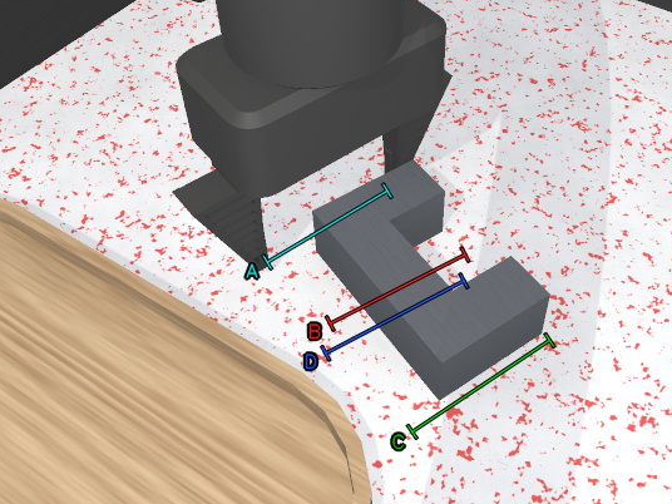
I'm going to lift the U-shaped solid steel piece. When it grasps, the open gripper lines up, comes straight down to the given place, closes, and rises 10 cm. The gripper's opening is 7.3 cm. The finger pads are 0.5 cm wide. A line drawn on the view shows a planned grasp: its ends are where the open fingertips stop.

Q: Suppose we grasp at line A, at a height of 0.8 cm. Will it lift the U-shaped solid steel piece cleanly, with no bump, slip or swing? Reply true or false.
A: false
